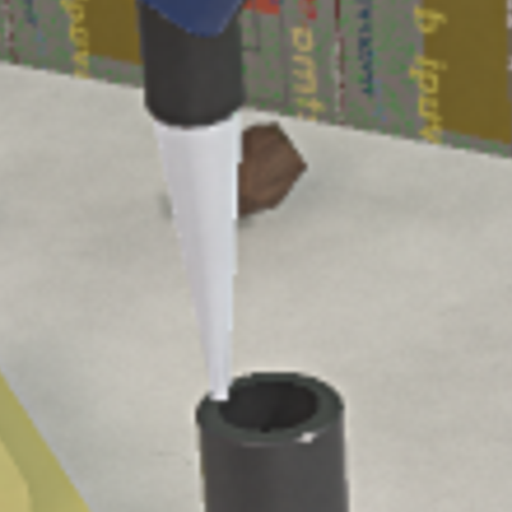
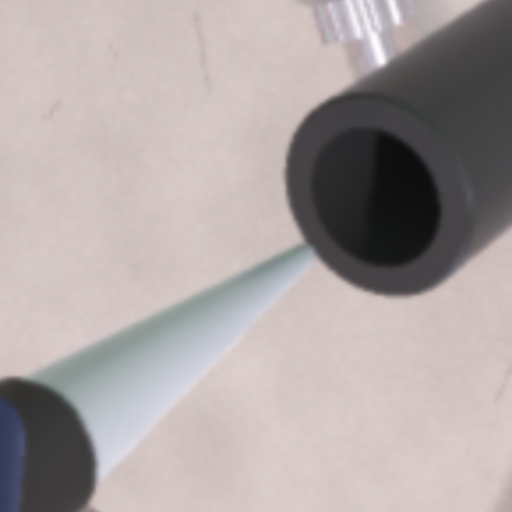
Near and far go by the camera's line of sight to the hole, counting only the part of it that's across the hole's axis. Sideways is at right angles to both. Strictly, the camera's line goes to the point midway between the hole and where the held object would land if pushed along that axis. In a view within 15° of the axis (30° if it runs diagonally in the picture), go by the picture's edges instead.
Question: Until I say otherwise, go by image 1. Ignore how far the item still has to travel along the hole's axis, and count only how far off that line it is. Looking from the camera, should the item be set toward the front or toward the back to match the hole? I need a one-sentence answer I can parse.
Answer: It should be set toward the back.

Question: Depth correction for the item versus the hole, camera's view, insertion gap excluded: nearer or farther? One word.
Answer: farther

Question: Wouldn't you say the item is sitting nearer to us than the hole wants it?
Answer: Yes

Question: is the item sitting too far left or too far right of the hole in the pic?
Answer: too far left

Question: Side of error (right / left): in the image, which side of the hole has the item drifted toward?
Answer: Left

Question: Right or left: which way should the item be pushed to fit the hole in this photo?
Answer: It should be pushed to the right.
